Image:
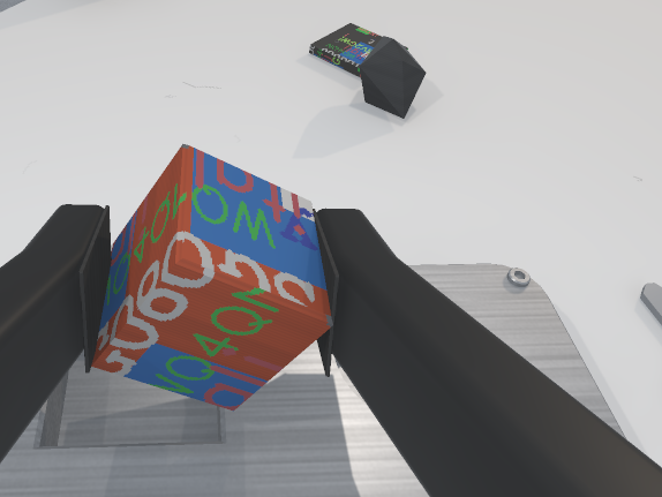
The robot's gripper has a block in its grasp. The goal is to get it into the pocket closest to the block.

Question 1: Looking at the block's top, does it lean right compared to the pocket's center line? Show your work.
Lower end at (167, 325)
30 mm back along its center line: (250, 232)
If it were straight, that would be at (161, 217)
The difference has a component of 87.8 px right
At about 5.93 px/mm, that's 87.8 / 5.93 = 14.8 mm
Its top leans asin(14.8 / 30) = 30° that way, so its lower end points left
So: Yes
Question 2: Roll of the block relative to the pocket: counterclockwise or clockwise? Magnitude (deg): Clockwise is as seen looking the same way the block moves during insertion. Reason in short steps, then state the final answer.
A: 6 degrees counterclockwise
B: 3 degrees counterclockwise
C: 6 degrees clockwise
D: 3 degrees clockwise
Across its lower end, its midline runs from (105, 303) to (226, 345)
Matched to the pocket, that would run from (104, 305) to (226, 343)
So it's rolled about 3° clockwise
So: D
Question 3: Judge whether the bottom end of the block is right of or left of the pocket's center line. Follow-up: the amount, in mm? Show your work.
Lower end at (167, 325), pocket at (135, 360)
Gap along the axis ≈ 14.4 mm
Pushed straight in, it lands at (170, 365)
Its miss has a component of 33.9 px right
Scale that way ≈ 4.76 px/mm
Offset = 33.9 / 4.76 = 7.1 mm
So: 7.1 mm right
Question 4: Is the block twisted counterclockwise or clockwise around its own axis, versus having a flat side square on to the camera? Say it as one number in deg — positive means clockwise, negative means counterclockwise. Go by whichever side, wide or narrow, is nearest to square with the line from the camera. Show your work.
Across its lower end, its midline runs from (105, 303) to (226, 345)
Square to the camera, that would run from (118, 278) to (218, 373)
So it's rolled about 30° counterclockwise
So: -30
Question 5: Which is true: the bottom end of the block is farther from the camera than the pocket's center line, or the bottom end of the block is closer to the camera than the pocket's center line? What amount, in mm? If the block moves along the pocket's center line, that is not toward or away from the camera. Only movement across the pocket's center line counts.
2.3 mm closer
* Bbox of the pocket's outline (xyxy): [38, 292, 221, 444]
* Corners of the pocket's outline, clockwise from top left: (65, 295), (214, 292), (221, 438), (38, 444)
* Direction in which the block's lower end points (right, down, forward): [-0.50, 0.67, 0.54]
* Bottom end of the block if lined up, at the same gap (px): (130, 320)
